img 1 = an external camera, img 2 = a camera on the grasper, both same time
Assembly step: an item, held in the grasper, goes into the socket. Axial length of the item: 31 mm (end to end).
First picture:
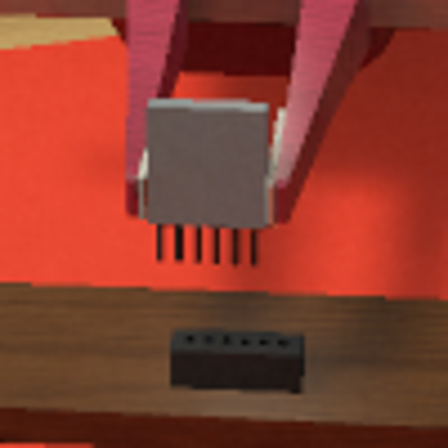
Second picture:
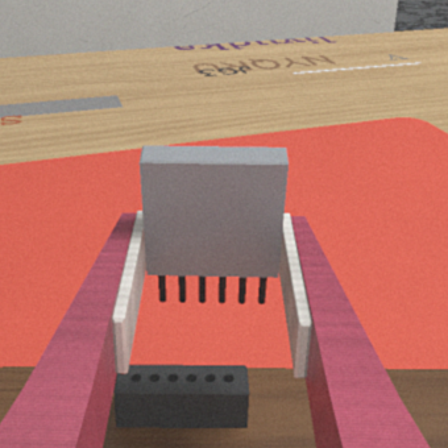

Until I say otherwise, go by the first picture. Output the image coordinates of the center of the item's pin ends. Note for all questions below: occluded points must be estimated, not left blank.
(206, 262)
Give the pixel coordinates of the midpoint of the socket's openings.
(236, 340)
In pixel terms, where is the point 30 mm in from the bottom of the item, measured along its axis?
(207, 111)
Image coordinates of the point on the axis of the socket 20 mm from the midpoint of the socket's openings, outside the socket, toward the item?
(235, 251)
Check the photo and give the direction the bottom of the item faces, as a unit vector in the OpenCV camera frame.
[0.03, 0.94, 0.34]
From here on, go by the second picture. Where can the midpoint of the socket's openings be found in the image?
(181, 377)
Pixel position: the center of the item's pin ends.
(212, 300)
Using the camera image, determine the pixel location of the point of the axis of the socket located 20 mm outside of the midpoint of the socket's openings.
(181, 290)
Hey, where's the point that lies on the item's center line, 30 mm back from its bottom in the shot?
(213, 161)
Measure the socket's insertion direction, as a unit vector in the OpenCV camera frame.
[0.00, 0.91, 0.42]
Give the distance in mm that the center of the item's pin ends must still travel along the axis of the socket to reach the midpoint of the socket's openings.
18 mm
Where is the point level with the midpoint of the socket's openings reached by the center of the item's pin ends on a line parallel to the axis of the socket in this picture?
(210, 376)
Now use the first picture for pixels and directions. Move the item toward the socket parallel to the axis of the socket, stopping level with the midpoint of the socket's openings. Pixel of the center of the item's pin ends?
(208, 340)
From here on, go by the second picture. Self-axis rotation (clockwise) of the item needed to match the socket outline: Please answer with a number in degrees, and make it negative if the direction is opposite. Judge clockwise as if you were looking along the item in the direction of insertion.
-2
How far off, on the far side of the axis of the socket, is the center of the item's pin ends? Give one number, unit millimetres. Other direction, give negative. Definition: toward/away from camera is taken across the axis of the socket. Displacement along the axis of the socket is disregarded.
0
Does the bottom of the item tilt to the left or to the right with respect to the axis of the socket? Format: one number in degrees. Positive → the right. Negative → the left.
0
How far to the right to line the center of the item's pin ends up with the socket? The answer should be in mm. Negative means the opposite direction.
-5
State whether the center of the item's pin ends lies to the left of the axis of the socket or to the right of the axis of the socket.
right
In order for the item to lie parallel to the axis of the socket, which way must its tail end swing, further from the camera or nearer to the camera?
further
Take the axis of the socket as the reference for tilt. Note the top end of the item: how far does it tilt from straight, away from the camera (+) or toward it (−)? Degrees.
-10°
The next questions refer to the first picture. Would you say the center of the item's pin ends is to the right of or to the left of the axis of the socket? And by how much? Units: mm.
left, 5 mm
